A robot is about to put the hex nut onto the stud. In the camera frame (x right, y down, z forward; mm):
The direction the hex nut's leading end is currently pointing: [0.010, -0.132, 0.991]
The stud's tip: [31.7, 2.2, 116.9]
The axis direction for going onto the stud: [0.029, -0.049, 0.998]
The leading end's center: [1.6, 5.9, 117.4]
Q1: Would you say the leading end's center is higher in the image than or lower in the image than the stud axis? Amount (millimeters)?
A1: lower, 4 mm

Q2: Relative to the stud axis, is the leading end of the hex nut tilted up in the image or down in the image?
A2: up

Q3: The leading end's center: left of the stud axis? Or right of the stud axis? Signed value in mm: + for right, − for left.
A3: -30

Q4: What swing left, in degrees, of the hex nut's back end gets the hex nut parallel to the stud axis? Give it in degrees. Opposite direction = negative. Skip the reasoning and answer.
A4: 1
